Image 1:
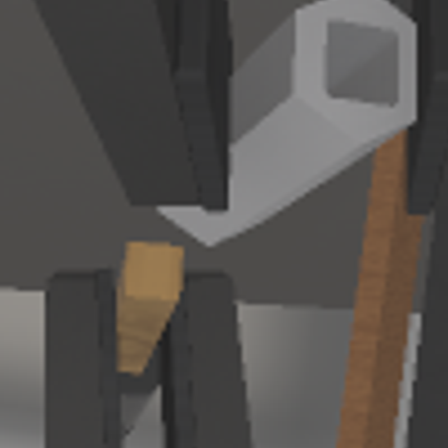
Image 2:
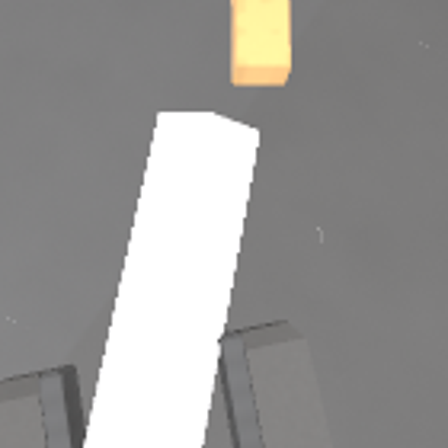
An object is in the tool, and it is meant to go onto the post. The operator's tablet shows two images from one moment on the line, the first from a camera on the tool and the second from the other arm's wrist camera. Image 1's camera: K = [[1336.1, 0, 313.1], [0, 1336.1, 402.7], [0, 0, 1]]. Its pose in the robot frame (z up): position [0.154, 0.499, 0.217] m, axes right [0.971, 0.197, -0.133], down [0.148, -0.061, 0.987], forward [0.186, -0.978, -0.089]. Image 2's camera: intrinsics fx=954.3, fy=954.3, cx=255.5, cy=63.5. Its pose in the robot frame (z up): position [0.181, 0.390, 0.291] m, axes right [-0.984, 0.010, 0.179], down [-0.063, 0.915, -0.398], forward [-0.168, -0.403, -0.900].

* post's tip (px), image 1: [153, 271]
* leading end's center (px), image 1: [209, 186]
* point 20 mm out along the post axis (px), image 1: [168, 232]
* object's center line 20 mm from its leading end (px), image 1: [270, 138]
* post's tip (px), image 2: [260, 75]
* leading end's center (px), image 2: [209, 129]
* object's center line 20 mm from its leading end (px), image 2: [176, 290]
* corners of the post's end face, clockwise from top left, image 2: [236, 64], [291, 66], [284, 85], [231, 84]
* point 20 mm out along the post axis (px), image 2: [264, 246]
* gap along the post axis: 4 mm
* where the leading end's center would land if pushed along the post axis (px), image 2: [209, 101]
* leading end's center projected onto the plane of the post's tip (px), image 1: [206, 194]
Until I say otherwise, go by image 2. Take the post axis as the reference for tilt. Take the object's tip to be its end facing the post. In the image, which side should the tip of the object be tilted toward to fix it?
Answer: Left
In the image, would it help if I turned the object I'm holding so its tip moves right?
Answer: No
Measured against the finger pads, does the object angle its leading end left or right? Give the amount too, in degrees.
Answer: 22° right
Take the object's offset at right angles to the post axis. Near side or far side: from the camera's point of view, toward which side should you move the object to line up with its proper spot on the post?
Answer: Near side
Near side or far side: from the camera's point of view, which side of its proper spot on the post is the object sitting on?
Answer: Far side
